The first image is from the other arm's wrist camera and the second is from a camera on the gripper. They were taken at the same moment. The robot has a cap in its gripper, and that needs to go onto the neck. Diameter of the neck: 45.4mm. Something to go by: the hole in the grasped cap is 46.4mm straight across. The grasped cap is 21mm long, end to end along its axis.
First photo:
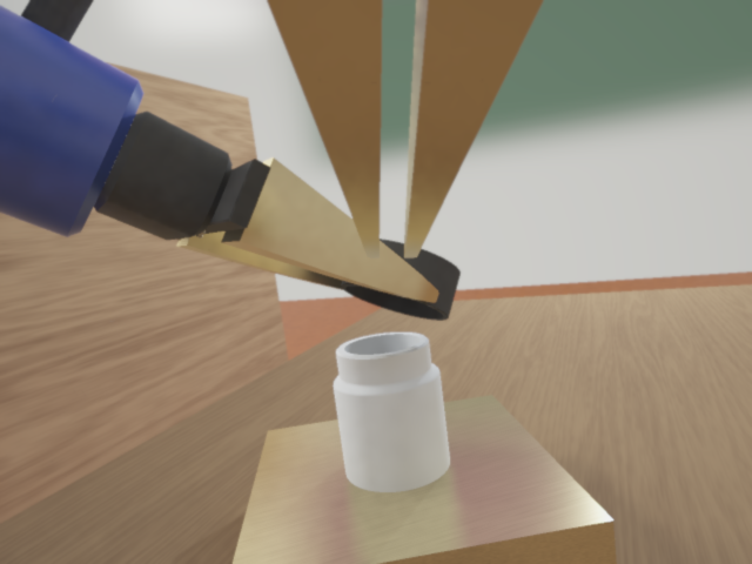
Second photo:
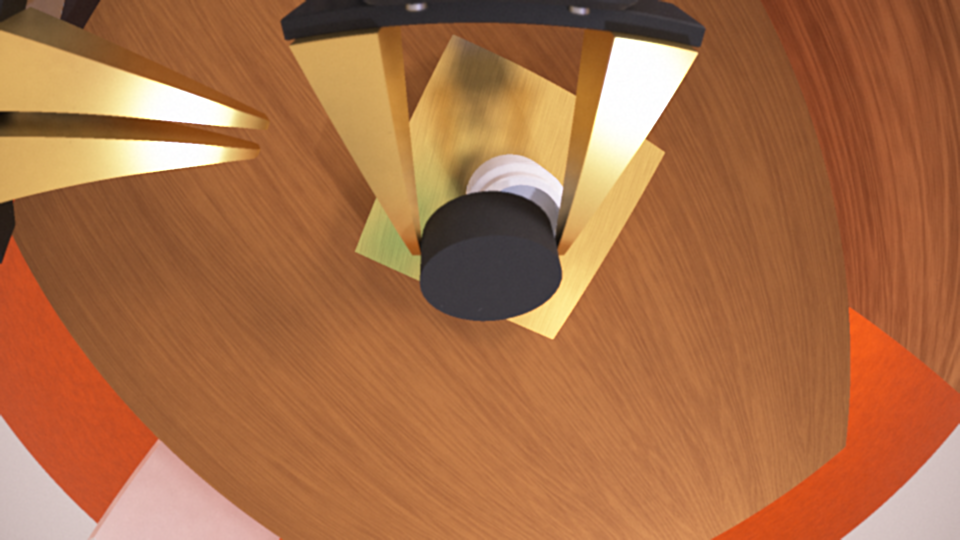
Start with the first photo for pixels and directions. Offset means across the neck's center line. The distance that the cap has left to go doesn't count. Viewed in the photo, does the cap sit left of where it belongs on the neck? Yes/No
No

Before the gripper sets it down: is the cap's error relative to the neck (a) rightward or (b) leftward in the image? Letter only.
a

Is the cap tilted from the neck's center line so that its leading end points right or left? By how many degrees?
Left, 24 degrees

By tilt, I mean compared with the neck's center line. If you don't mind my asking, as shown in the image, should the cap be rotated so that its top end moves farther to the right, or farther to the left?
Its top end should move 24° farther to the left.

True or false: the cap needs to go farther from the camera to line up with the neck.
True

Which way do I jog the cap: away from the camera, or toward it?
away

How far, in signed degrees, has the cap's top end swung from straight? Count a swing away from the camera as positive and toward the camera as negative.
+20°

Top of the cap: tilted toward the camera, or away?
Away

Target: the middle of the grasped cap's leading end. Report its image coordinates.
(394, 303)

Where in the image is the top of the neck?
(382, 343)

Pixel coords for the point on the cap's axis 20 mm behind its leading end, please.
(406, 262)

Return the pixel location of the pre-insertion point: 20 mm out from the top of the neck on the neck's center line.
(376, 303)

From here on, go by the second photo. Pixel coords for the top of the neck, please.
(521, 226)

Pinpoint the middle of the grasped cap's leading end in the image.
(487, 240)

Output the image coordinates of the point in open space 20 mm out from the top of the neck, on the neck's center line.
(526, 239)

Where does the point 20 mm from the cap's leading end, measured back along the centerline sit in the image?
(491, 281)

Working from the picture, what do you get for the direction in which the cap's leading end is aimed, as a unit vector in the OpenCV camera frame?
[-0.05, -0.79, 0.61]

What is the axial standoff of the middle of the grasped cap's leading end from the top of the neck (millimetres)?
21.4 mm

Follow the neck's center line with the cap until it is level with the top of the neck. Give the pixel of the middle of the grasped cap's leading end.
(486, 225)

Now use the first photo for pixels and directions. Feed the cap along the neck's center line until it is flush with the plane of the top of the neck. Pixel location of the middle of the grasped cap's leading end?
(399, 348)

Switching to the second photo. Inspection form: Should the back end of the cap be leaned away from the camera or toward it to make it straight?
The back end should be leaned 30° toward the camera.
